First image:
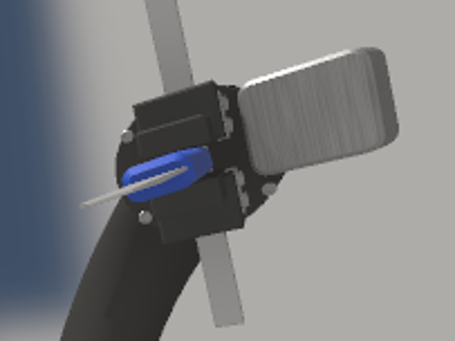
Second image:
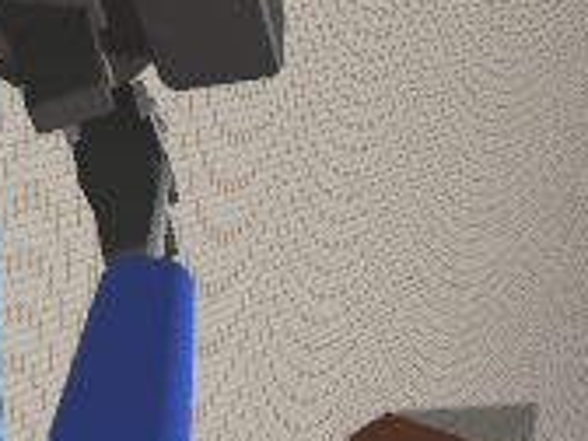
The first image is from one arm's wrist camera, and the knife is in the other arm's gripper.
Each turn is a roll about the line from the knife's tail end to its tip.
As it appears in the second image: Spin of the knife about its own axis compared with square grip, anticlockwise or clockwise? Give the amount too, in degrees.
5° clockwise
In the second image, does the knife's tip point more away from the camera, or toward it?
Away
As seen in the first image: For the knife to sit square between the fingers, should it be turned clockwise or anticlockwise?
Clockwise
